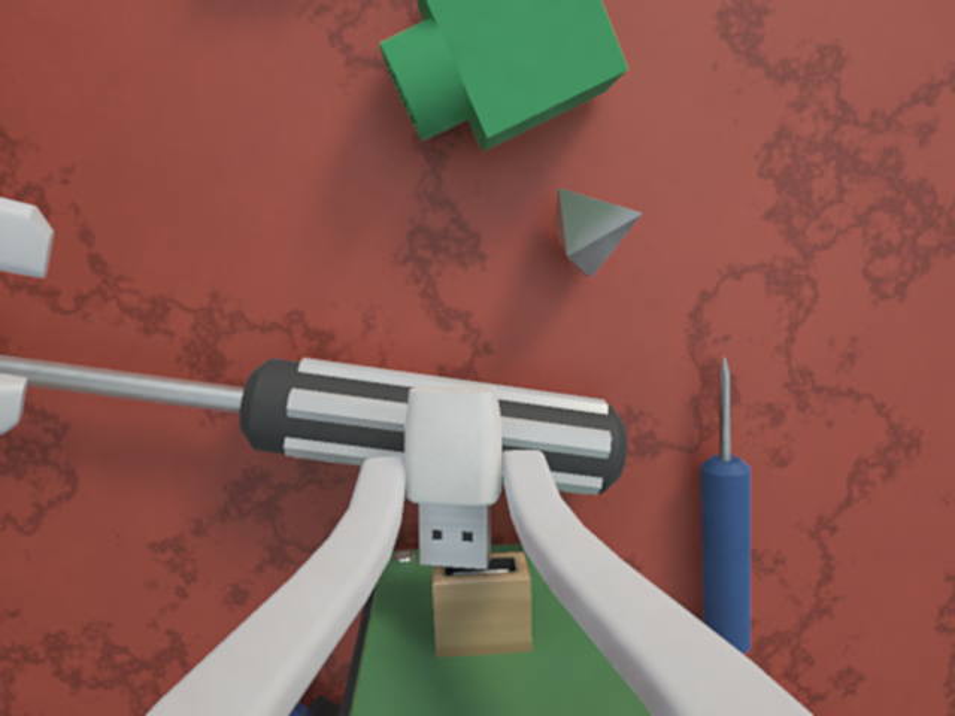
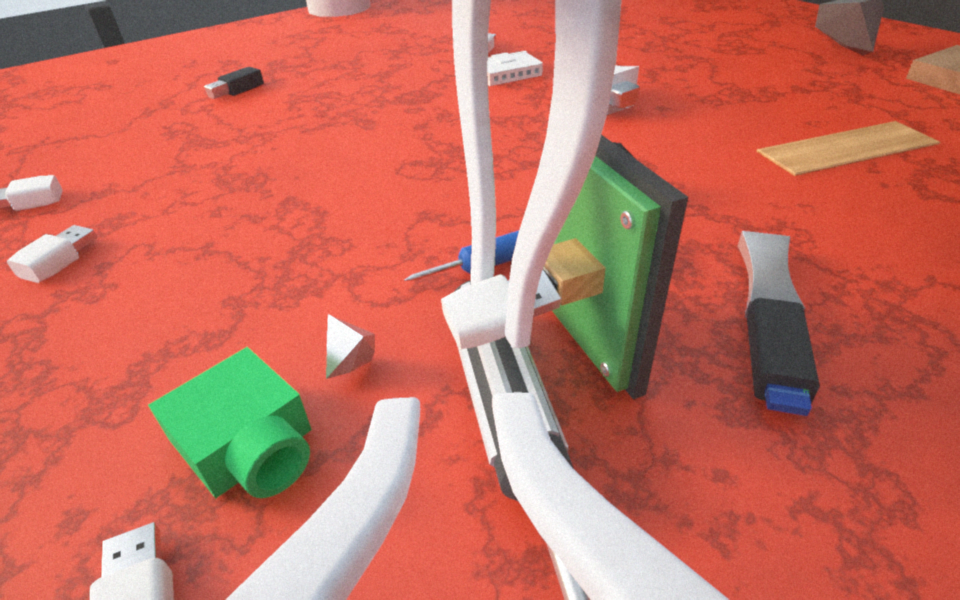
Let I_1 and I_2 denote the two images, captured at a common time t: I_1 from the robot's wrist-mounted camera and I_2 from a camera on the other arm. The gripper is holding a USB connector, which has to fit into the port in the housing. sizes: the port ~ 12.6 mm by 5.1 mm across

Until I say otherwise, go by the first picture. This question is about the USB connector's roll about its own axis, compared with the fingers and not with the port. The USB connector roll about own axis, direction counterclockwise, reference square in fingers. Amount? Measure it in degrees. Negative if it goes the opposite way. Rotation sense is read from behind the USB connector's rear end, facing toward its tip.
-13
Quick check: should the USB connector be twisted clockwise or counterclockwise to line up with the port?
counterclockwise
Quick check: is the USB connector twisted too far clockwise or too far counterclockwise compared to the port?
clockwise
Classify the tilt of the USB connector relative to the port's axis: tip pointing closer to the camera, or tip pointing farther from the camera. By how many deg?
Closer, 6 deg
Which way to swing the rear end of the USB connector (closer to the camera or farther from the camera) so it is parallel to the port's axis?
Closer
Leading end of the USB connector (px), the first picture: x=455, y=562
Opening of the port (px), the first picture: x=480, y=566
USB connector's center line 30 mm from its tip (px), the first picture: x=453, y=394
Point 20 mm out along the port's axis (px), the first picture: x=476, y=458
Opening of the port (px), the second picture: x=547, y=277
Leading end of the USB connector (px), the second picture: x=551, y=287
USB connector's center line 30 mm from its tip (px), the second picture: x=454, y=323
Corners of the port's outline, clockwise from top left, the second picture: x=537, y=258, x=557, y=282, x=557, y=296, x=537, y=272
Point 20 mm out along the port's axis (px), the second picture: x=484, y=296
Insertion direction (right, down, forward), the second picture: [0.92, -0.28, 0.28]
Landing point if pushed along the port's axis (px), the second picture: x=554, y=286
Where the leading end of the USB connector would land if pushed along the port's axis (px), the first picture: x=455, y=566
